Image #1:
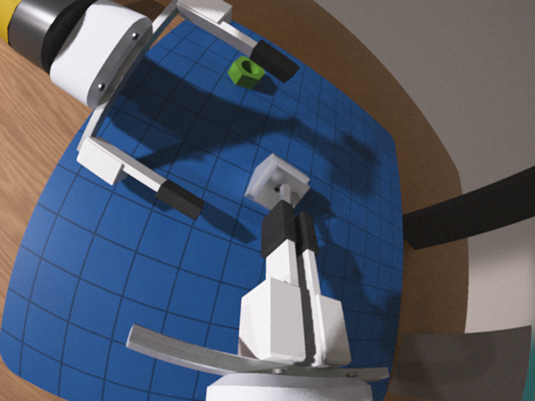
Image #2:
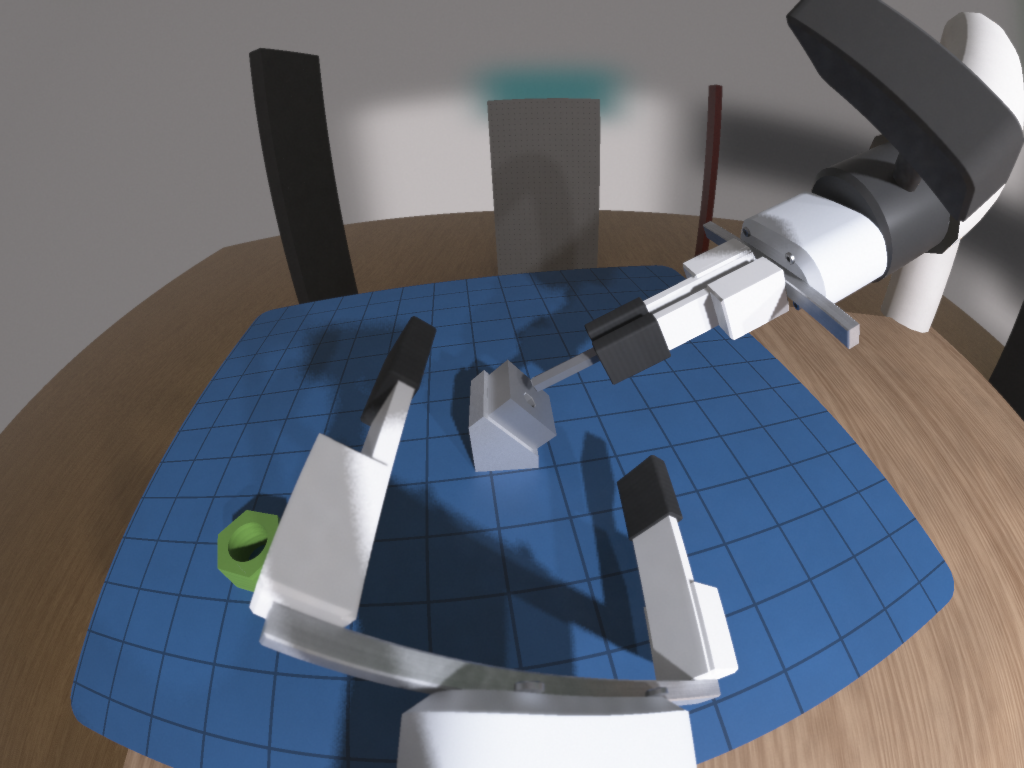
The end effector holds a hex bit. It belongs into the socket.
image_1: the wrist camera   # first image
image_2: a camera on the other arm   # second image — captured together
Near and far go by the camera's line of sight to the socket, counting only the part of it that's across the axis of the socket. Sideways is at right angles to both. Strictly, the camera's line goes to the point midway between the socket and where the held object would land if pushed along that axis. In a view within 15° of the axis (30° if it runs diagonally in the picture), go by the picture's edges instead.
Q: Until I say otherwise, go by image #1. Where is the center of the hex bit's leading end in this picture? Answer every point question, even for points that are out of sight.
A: (285, 187)

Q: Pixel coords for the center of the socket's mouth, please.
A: (279, 188)

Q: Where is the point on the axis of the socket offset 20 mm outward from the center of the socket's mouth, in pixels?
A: (284, 201)

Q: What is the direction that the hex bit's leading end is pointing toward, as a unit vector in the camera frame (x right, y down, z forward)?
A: [0.00, -0.60, 0.80]

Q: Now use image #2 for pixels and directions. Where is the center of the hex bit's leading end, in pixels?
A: (534, 385)

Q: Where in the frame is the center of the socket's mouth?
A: (529, 400)

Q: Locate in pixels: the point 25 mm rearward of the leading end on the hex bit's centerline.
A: (584, 359)

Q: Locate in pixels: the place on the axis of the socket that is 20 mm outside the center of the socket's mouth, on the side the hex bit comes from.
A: (563, 374)

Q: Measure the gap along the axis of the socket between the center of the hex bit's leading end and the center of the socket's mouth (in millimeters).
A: 6.7 mm

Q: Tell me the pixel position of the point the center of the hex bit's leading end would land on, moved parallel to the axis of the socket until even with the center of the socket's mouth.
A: (522, 393)

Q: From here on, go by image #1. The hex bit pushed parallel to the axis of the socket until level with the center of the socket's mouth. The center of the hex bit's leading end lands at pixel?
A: (283, 183)

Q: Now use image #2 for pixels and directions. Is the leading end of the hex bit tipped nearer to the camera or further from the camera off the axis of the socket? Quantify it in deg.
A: nearer, 7°

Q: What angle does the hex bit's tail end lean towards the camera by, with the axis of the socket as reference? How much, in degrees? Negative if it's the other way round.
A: -7

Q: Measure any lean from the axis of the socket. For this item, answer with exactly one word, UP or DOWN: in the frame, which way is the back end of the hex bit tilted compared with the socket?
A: DOWN

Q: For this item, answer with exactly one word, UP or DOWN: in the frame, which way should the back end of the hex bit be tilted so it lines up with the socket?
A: UP

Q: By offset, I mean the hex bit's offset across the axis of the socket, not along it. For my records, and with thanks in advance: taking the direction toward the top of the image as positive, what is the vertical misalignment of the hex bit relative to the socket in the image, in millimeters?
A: +4.1 mm

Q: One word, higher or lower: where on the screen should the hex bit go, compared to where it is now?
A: lower

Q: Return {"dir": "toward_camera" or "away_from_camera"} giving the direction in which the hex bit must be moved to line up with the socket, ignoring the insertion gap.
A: {"dir": "away_from_camera"}

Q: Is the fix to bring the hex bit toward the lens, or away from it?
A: Away from the lens, 2.3 mm.

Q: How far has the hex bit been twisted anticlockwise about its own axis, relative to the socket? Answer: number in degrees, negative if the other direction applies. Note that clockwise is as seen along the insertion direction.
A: 0

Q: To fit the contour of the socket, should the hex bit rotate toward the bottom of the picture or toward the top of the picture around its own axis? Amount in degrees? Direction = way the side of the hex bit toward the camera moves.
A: 0°
